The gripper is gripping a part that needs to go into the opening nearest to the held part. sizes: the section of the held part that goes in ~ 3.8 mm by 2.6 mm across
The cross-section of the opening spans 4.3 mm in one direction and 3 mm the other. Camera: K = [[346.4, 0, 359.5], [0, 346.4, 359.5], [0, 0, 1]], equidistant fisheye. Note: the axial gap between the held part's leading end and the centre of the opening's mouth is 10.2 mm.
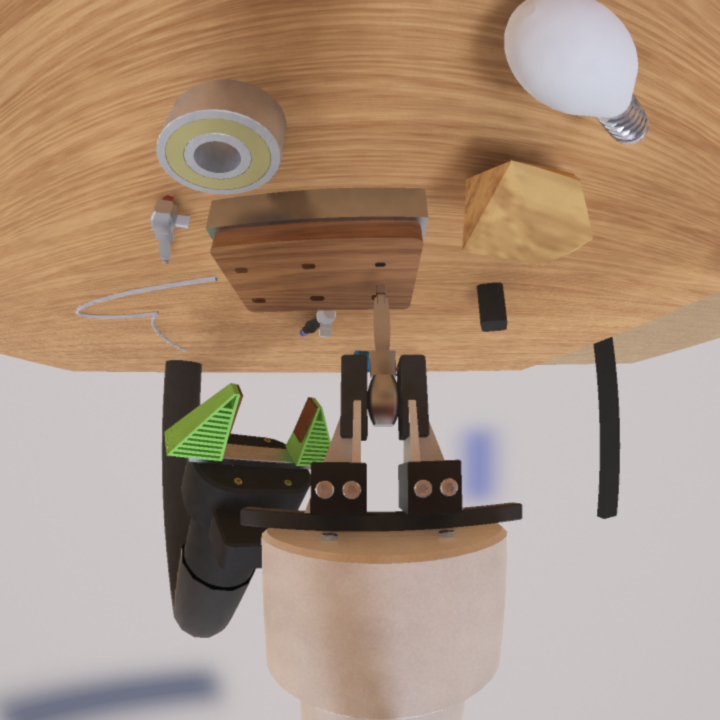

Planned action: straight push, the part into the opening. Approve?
Yes. It's lined up and straight, so guide it straight in.

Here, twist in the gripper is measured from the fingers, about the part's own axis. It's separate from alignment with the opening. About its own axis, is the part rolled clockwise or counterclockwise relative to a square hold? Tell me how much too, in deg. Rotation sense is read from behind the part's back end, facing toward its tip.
Unclear from this view: somewhere between 21 degrees clockwise and 25 degrees counterclockwise. A closer look or another angle would help.

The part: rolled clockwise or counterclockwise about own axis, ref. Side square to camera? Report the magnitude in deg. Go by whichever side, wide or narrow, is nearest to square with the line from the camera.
Can't tell exactly from this view: probably between 13 degrees clockwise and 32 degrees counterclockwise. I'd look again from closer, or from another side.
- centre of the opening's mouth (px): (380, 264)
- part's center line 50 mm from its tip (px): (383, 411)
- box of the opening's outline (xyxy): [375, 262, 385, 266]
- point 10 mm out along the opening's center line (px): (380, 285)
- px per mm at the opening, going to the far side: 1.4
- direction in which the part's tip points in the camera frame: [0.00, -0.95, 0.33]
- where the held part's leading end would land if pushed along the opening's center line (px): (379, 265)
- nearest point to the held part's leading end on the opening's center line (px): (380, 285)
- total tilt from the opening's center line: 0 degrees
